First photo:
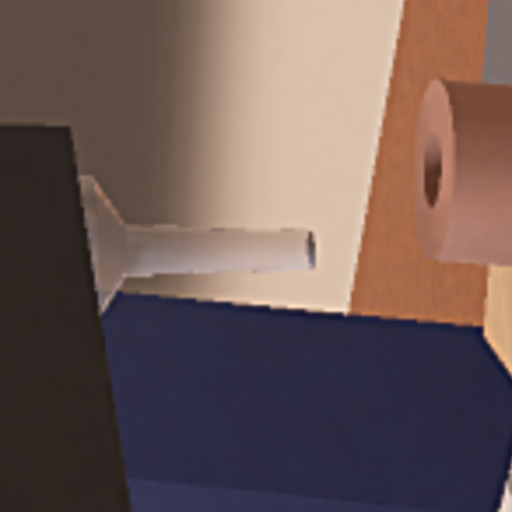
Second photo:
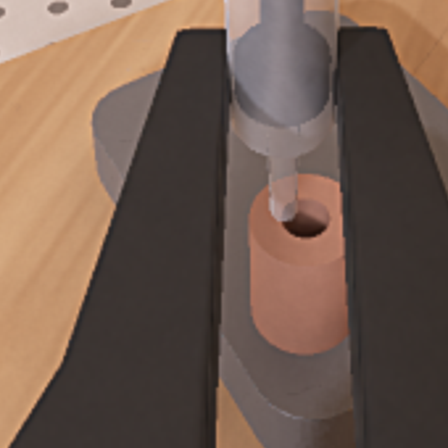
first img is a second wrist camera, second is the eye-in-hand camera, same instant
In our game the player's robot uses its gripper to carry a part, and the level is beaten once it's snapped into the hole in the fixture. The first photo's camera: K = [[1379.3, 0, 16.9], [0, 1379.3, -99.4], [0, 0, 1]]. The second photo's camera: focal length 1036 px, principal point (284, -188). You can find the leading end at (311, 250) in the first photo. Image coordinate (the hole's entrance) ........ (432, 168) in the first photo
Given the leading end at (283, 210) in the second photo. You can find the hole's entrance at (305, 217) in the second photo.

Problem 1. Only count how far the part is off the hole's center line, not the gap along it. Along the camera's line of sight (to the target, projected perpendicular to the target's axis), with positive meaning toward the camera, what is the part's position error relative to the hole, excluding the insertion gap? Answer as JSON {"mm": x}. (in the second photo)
{"mm": 8.6}
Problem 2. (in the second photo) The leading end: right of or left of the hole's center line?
Left
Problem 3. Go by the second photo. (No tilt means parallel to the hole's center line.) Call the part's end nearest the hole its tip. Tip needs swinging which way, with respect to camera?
Toward the camera.
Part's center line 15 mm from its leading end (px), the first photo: (148, 250)
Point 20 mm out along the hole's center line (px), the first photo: (221, 150)
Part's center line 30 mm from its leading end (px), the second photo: (282, 60)
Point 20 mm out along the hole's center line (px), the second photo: (307, 118)
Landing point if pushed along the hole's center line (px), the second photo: (283, 266)
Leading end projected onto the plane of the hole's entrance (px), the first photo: (438, 261)
